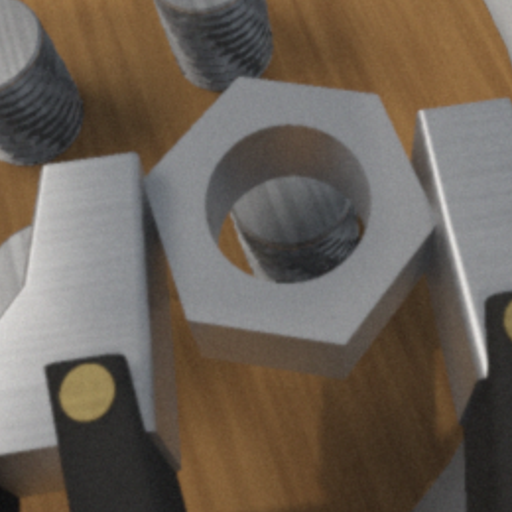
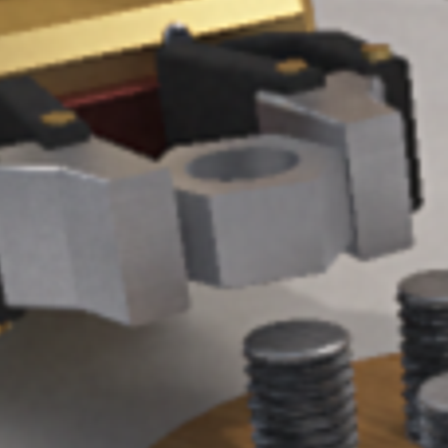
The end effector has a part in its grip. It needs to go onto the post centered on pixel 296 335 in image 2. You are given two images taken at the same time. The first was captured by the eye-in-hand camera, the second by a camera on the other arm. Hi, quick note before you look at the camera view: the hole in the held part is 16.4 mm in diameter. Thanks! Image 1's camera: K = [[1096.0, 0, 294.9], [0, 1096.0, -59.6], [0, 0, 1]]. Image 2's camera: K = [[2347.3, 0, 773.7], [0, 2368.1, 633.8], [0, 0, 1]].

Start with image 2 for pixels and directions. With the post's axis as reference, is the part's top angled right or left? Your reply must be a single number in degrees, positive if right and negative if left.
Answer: -3
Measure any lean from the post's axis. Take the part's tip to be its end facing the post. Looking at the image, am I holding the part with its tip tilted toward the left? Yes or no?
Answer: No
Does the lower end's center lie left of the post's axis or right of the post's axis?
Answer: left
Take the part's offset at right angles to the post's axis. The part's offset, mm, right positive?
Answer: -4.9 mm
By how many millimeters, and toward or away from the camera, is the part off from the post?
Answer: 9.8 mm away from the camera.
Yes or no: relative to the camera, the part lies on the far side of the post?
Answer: Yes
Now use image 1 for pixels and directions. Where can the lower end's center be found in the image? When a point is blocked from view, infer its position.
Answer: (292, 247)
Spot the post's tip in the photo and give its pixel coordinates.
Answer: (289, 185)
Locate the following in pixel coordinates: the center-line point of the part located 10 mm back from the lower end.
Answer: (289, 213)
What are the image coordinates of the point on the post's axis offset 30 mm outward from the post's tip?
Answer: (262, 70)
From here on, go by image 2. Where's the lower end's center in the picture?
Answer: (255, 255)
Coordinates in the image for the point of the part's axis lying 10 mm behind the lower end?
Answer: (245, 188)
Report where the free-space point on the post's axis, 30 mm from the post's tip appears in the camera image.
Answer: (279, 127)
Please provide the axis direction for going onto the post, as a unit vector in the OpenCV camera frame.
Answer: [-0.01, 0.90, 0.44]
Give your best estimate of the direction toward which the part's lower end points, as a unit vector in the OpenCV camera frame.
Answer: [0.03, 0.88, 0.47]
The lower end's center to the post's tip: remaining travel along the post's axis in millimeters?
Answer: 9.2 mm
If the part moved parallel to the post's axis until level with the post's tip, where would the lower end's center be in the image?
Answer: (260, 316)
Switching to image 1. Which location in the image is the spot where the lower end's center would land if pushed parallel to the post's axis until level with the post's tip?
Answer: (299, 273)
